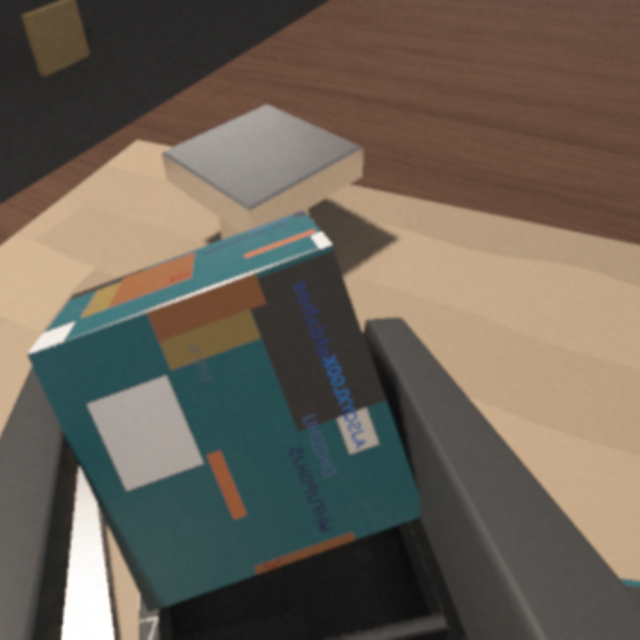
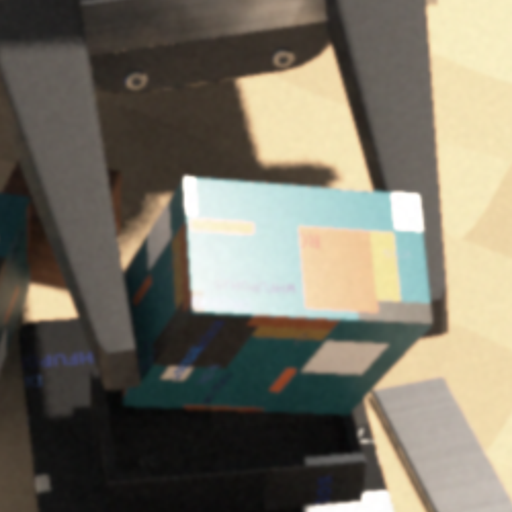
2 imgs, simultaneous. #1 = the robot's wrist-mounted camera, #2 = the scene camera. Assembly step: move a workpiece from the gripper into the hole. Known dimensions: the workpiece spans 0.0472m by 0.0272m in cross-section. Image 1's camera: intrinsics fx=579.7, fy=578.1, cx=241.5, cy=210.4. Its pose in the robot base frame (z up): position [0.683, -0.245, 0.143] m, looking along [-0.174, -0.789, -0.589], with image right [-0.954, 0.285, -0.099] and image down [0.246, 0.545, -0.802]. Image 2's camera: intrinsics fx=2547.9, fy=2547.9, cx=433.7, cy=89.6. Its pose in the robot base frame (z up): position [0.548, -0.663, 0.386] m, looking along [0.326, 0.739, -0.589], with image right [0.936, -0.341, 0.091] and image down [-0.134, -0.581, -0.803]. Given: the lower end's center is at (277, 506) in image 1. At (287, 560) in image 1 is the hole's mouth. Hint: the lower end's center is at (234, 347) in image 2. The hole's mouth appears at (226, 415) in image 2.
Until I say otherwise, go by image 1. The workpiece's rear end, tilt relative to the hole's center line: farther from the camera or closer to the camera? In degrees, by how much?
farther, 25 deg
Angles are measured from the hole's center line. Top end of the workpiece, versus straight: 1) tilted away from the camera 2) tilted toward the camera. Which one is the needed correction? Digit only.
2
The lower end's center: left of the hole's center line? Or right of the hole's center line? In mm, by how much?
left, 0.6 mm
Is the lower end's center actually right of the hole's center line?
no
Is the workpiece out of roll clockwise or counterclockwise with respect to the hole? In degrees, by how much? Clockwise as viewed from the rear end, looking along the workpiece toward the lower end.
0 deg
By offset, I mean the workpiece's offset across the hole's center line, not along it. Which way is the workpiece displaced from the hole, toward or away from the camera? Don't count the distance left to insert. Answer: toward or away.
away
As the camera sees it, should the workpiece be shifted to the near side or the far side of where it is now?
the near side
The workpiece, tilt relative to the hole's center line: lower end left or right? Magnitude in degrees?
right, 13 deg
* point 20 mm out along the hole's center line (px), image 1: (281, 511)
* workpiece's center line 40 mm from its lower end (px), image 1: (199, 312)
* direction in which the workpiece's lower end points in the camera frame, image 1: [0.34, 0.92, 0.18]
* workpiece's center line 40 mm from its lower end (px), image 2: (296, 267)
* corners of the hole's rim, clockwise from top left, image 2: (103, 377), (329, 361), (352, 454), (117, 473)
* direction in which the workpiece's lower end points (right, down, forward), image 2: [-0.36, 0.46, 0.81]
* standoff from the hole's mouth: 20.0 mm
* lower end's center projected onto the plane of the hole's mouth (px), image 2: (229, 419)
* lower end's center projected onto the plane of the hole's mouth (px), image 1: (283, 555)
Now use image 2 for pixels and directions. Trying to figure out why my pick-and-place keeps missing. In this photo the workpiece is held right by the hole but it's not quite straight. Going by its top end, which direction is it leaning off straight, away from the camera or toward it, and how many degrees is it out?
Toward the camera, 24°
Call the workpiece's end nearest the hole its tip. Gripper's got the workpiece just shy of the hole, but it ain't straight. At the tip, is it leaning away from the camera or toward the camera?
Away
